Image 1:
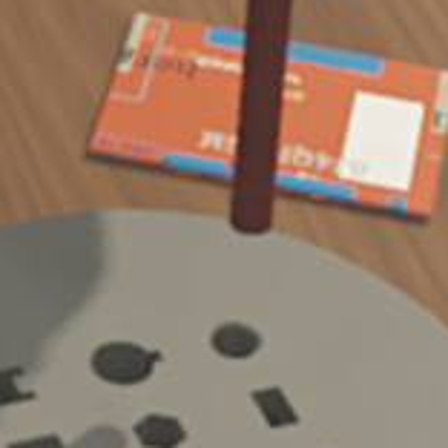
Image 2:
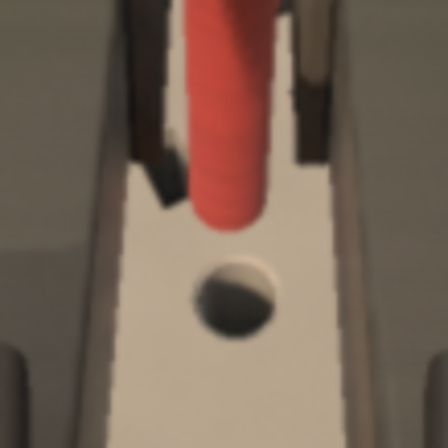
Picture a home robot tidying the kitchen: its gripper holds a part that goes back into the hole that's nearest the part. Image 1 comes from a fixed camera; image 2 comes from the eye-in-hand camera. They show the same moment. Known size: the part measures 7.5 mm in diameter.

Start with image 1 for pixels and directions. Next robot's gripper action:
Swing the part's upper end 3° to the right and 3° nearer to the camera, pivoting on its bottom. Move the part 1.1 mm nearer to the camera. Then guide it straight in.
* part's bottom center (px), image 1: [250, 222]
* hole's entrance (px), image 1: [234, 340]
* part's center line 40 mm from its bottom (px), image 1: [268, 20]
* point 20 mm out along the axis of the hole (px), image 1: [247, 251]
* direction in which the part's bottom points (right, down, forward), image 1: [-0.07, 0.85, 0.52]
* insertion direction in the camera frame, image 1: [-0.11, 0.82, 0.56]
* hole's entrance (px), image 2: [236, 296]
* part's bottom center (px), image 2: [228, 195]
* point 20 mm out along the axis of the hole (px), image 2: [229, 210]
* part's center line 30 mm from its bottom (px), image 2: [230, 37]
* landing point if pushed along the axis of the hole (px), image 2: [238, 306]
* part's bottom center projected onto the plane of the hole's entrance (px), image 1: [233, 335]
